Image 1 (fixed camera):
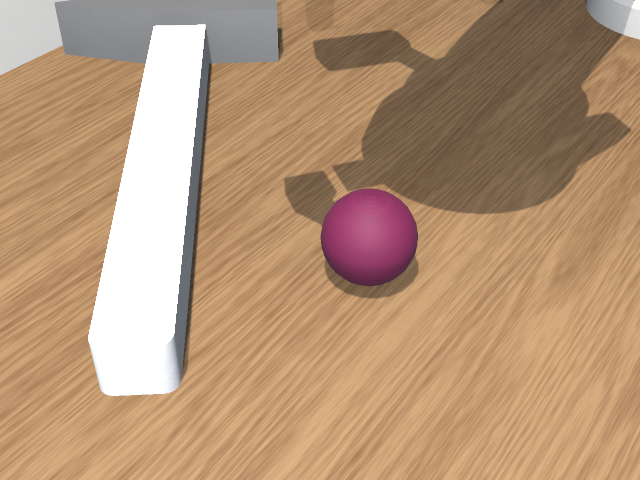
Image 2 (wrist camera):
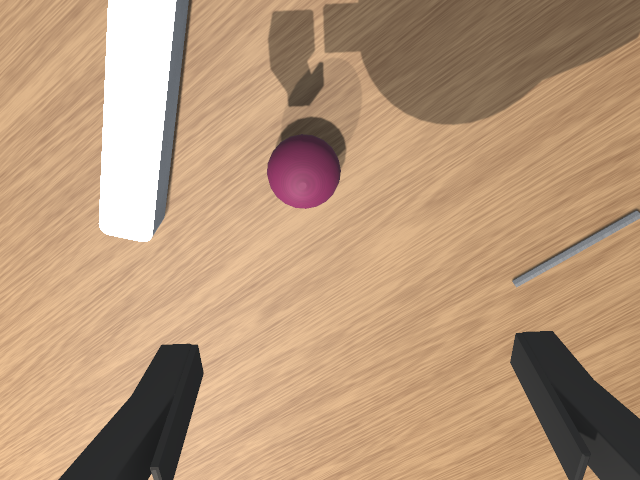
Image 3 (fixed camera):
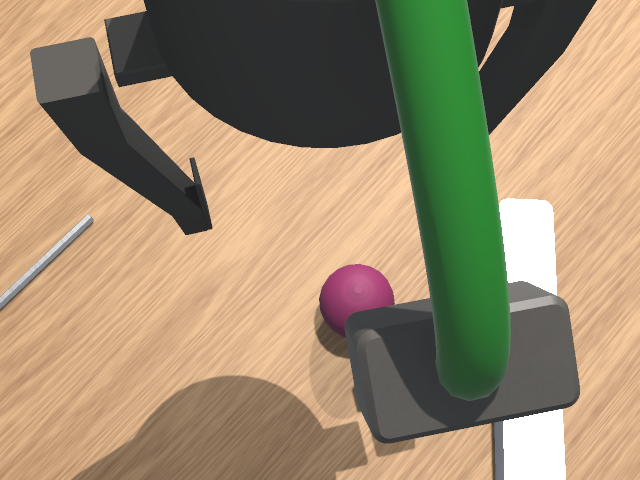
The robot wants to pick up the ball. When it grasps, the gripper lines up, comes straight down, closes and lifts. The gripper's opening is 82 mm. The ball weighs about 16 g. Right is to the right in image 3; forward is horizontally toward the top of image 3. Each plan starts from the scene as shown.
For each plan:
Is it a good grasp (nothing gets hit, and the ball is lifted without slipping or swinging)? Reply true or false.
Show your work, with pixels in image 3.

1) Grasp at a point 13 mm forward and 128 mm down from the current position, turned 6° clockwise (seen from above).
Open fingertips: [238, 286] and [404, 266]
Their height above the table: 24 mm
Way in: clear.
The fingers overlap it by 11 mm from their tips.
They meet a corner or a slope.
That's too steep for friction to hold.
Answer: false

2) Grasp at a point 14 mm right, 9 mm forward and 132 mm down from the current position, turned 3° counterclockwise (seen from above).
Open fingertips: [271, 310] and [430, 264]
Their height above the table: 21 mm
Way in: clear.
The fingers overlap it by 16 mm from their tips.
Width at the pads: 35 mm
Once gripped, the pads press on it about 15° from head-on.
Weight: about 16 g
Center of mass: [356, 301], 7 mm horizontally from the middle of where it's gripped
The pads can hold that.
Answer: true
